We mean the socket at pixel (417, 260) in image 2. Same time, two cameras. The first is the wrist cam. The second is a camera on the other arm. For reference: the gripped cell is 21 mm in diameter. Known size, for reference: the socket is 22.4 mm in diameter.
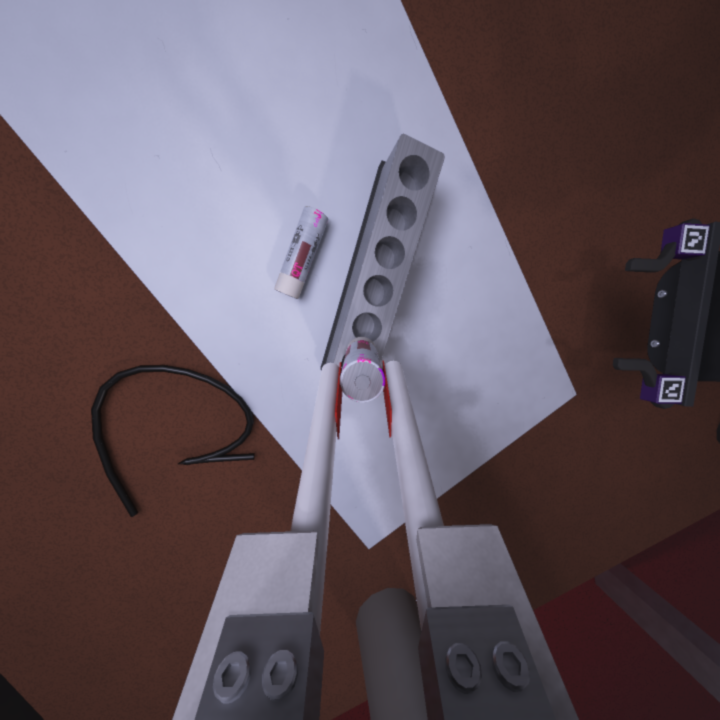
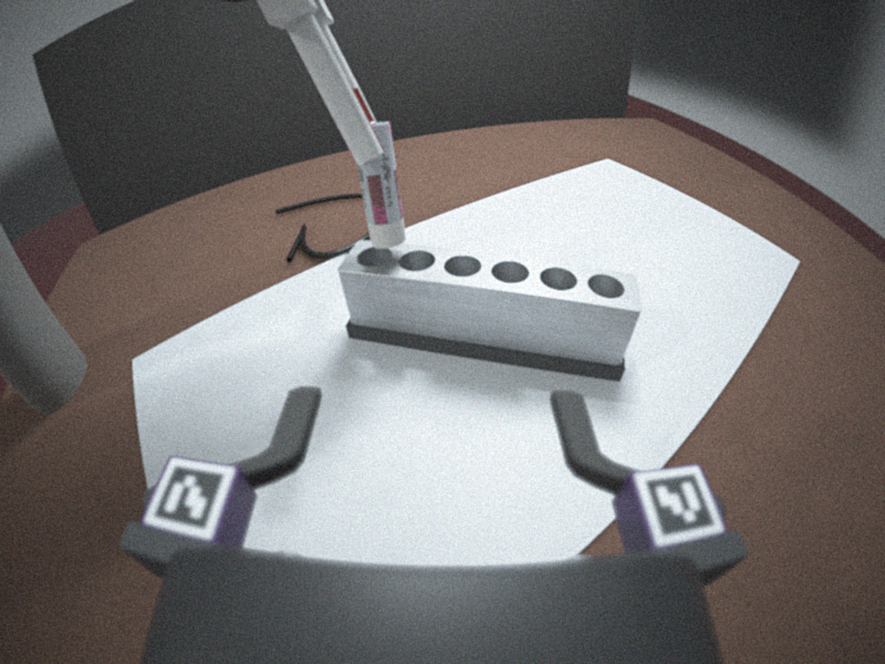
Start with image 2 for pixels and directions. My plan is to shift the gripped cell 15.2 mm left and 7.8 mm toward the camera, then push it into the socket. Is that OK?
No. That move goes the wrong way. Tilt the gripped cell's back end 11 deg toward the camera, pivoting on its tip. Move the gripped cell 15.2 mm right and 7.8 mm toward the camera. Then guide it straight in.
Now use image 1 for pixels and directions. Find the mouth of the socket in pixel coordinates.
x=367, y=327
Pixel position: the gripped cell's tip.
x=361, y=351
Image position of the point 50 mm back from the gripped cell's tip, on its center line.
x=362, y=370
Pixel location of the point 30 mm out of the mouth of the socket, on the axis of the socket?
x=377, y=331
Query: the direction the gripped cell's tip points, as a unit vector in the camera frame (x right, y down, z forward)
[-0.01, -0.23, 0.97]
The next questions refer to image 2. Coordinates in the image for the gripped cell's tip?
x=389, y=241
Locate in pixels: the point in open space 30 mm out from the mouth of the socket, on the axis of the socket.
x=412, y=216
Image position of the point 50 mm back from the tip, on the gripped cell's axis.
x=375, y=159
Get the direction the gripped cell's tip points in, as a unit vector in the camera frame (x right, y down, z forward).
[0.10, 0.82, 0.57]
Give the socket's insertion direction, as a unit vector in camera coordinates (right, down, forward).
[0.04, 0.71, 0.71]
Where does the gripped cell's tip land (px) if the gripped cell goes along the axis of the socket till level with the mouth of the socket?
x=391, y=256
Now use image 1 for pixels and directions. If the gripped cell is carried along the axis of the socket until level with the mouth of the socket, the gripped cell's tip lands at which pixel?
x=358, y=349
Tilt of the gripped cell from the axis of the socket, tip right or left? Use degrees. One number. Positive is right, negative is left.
+10
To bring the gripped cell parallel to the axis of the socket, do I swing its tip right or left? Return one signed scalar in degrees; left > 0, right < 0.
+10
